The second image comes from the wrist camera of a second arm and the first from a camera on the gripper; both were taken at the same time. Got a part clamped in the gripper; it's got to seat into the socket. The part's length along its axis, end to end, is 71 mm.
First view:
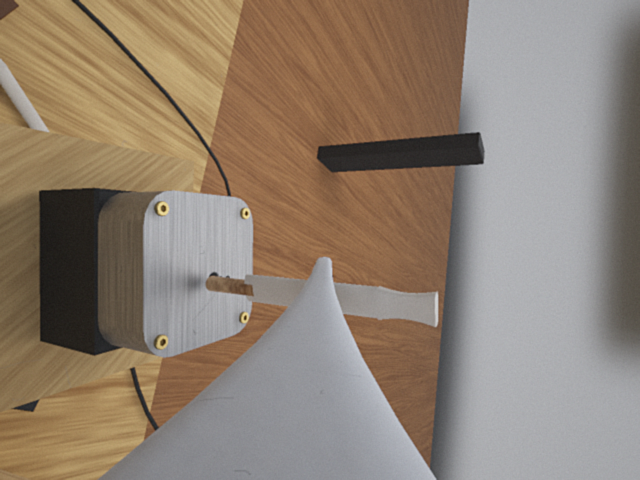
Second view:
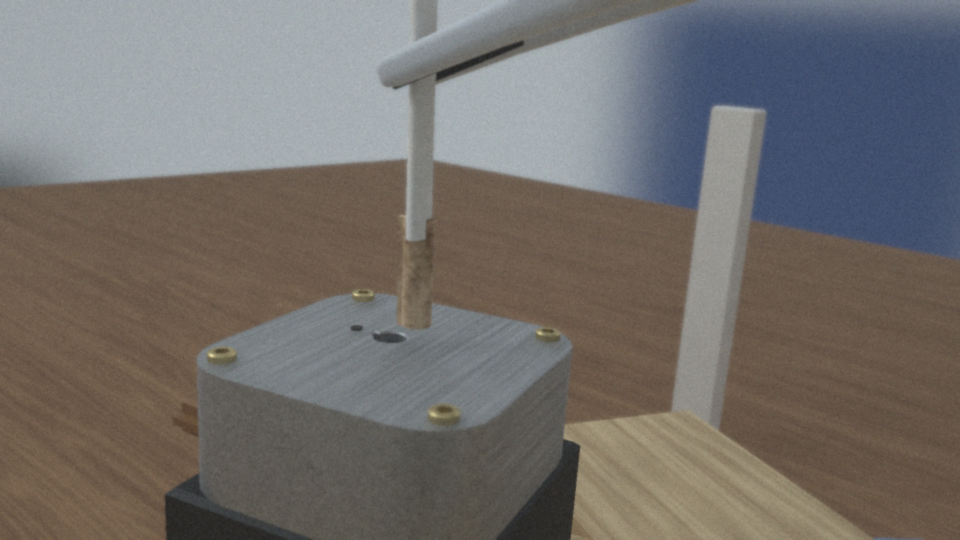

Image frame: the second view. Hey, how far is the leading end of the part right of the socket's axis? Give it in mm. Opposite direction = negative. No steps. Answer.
4.2

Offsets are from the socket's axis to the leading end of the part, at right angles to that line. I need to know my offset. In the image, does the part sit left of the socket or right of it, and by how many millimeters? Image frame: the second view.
Right of it, 4.2 mm

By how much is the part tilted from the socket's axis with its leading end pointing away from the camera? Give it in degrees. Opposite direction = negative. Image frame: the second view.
-2

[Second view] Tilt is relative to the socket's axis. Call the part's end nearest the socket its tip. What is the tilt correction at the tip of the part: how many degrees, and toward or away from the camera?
2° away from the camera

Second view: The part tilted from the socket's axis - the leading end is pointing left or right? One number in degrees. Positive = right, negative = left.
1

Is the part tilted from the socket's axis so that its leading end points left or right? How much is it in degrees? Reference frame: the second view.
right, 1 degree

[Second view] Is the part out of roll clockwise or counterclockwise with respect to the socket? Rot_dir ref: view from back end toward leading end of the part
counterclockwise

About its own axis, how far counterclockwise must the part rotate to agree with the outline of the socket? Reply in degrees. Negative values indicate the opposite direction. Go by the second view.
-14

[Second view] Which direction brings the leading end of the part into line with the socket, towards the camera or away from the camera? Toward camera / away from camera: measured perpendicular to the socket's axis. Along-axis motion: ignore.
away

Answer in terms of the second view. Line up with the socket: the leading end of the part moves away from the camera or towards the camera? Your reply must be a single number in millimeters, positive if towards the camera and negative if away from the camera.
-2.1
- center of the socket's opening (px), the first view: [214, 280]
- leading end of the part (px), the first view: [210, 283]
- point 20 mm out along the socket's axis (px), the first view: [262, 285]
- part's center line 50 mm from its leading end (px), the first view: [356, 300]
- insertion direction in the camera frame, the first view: [-0.88, -0.03, 0.47]
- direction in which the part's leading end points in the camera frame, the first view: [-0.90, -0.04, 0.44]
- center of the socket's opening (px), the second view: [390, 336]
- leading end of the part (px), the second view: [416, 325]
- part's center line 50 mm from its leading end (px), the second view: [424, 2]
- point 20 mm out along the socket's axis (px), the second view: [395, 217]
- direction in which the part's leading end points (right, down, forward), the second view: [-0.04, 0.97, 0.23]
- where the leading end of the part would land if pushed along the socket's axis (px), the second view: [415, 342]
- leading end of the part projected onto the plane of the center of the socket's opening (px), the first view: [203, 282]
